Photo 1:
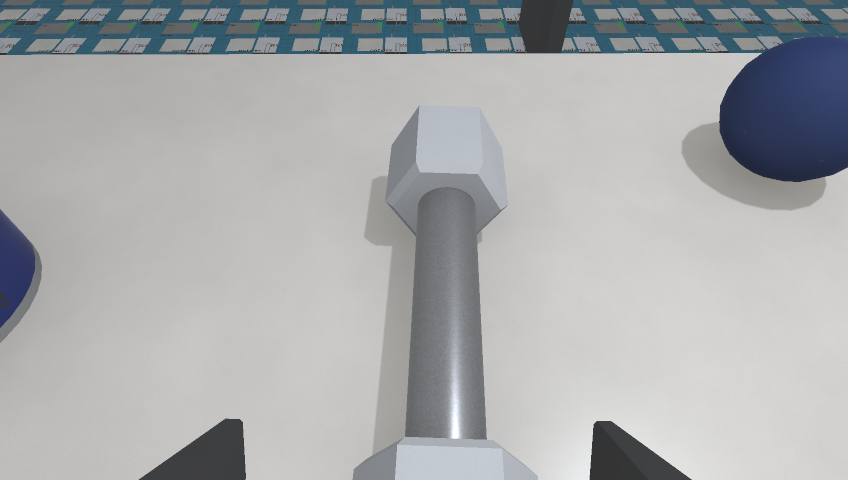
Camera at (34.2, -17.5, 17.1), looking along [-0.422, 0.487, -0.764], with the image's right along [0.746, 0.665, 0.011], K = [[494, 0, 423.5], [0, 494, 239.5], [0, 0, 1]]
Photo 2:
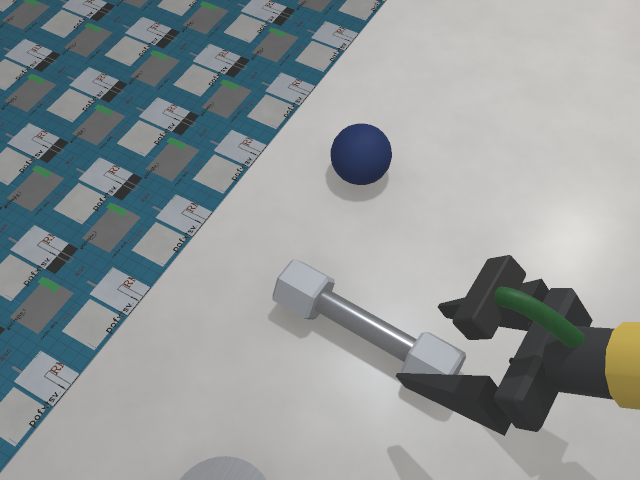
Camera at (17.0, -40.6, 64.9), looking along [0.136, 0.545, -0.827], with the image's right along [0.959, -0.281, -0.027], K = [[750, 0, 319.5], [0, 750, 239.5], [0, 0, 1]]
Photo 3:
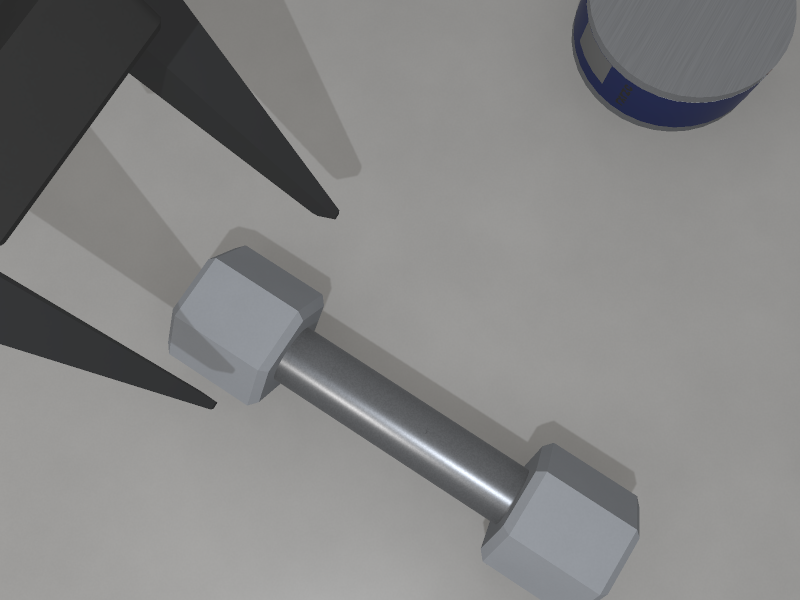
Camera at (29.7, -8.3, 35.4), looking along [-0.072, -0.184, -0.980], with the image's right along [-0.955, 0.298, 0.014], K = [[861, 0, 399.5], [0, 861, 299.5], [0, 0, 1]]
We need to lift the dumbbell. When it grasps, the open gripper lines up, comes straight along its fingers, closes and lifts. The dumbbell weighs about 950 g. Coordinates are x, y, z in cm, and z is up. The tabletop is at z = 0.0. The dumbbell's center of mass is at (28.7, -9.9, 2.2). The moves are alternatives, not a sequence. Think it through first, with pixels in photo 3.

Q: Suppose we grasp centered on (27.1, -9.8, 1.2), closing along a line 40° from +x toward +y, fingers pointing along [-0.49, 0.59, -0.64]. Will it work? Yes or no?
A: Open fingertips: (390, 498) and (490, 339)
Their height above the table: 1.2 cm
Way in: clear.
The fingers overlap it by 4.4 cm from their tips.
Width at the pads: 2.4 cm
Once gripped, the pads press on it head-on.
Weight: about 950 g
Center of mass: (400, 424)
The pads can hold that.
Answer: Yes

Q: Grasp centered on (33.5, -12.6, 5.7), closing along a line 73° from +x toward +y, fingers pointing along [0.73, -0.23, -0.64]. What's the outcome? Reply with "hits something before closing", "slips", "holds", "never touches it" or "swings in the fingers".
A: Open fingertips: (251, 281) and (244, 496)
Their height above the table: 5.7 cm
Way in: clear.
Between the pads: nothing. They close 0.8 cm to the side of it.
Answer: never touches it

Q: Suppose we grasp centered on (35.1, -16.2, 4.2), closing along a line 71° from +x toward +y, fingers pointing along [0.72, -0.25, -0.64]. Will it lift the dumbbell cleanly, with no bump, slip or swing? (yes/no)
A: Open fingertips: (175, 411) and (192, 213)
Their height above the table: 4.2 cm
Way in: clear.
The fingers overlap it by 1.4 cm from their tips.
They meet a corner or a slope.
That's too steep for friction to hold.
Answer: no

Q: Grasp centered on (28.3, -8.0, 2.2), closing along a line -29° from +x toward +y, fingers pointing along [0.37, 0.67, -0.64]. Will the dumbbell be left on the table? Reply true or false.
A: Open fingertips: (331, 449) and (523, 489)
Their height above the table: 2.2 cm
Way in: a finger hits the dumbbell at (336, 377).
Answer: true

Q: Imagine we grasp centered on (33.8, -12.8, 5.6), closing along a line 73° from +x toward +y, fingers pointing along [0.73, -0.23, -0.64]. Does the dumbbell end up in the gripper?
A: Open fingertips: (240, 277) and (232, 490)
Their height above the table: 5.6 cm
Way in: clear.
Between the pads: nothing. They close 0.7 cm to the side of it.
Answer: No.
